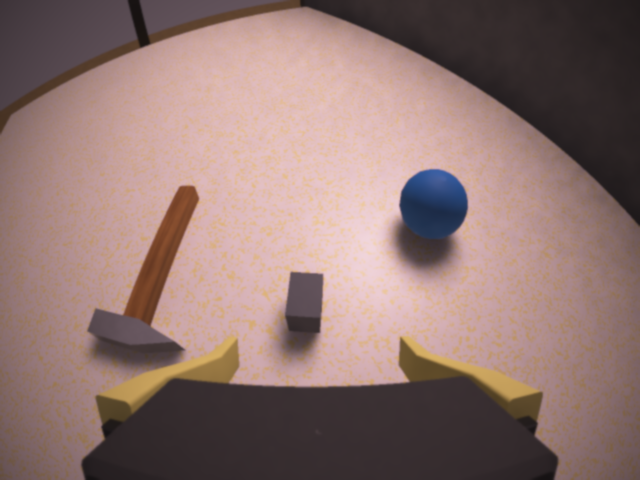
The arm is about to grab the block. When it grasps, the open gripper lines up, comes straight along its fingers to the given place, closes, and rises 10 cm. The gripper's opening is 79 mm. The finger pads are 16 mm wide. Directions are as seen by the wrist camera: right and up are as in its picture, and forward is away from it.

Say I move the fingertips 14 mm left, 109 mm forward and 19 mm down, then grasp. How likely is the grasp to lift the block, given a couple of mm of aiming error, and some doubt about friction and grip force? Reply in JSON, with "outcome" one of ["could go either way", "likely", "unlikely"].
{"outcome": "could go either way"}
